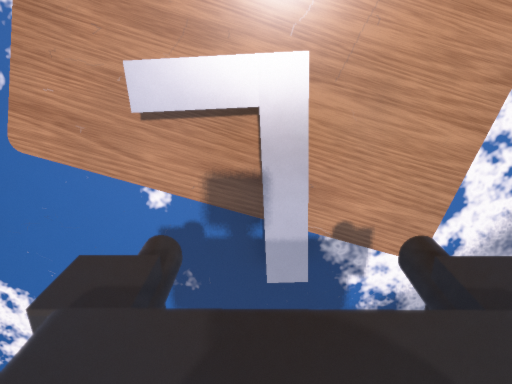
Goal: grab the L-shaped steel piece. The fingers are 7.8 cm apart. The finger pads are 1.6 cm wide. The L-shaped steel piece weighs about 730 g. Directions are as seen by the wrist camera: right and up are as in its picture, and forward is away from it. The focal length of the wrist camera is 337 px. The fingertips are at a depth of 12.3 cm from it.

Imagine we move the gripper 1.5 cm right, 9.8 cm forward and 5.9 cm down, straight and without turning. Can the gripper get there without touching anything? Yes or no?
Yes

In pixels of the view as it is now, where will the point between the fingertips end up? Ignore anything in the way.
(297, 315)

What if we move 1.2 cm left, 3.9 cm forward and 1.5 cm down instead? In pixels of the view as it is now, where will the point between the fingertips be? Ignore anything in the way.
(256, 268)

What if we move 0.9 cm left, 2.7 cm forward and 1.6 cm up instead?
(262, 206)

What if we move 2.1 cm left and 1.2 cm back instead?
(230, 260)

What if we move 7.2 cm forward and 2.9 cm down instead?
(277, 280)

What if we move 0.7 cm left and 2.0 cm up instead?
(271, 197)

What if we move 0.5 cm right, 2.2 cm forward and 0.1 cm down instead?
(296, 245)

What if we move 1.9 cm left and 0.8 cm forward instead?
(237, 249)
